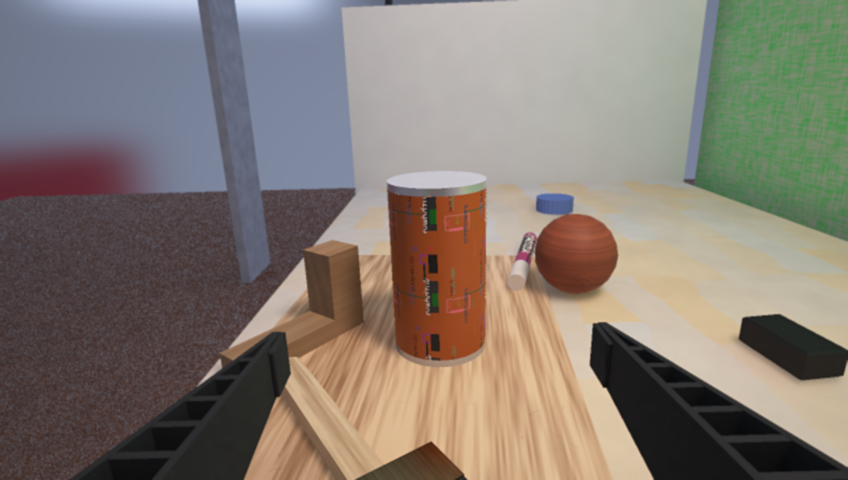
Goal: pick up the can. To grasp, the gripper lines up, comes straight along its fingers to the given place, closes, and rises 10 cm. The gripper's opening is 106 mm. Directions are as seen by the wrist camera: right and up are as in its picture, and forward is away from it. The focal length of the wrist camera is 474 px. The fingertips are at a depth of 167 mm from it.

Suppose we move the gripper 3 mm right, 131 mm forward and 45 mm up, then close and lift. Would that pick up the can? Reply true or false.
false

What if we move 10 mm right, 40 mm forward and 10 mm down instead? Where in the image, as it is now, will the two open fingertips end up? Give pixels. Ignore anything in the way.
[337, 353] and [581, 346]

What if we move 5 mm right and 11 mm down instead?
[302, 384] and [604, 375]

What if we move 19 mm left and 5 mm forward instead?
[239, 349] and [531, 340]

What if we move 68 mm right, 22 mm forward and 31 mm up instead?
[474, 261] and [741, 252]
